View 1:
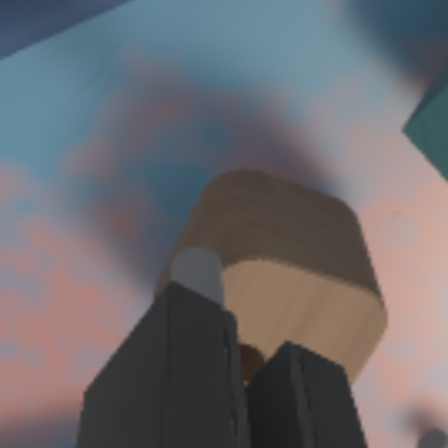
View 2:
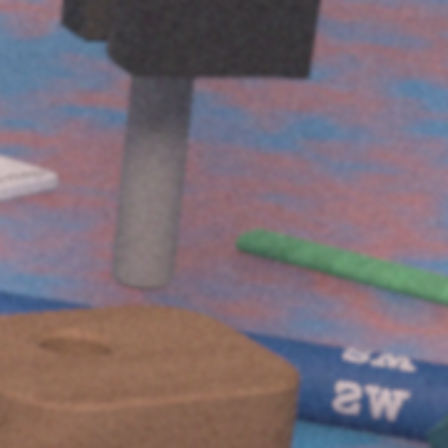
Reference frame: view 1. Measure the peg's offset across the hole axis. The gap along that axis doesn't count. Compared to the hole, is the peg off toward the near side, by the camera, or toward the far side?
Toward the near side, 18.6 mm.
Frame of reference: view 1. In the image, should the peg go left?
No
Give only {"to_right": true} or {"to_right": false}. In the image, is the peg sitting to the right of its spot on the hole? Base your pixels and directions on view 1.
{"to_right": false}
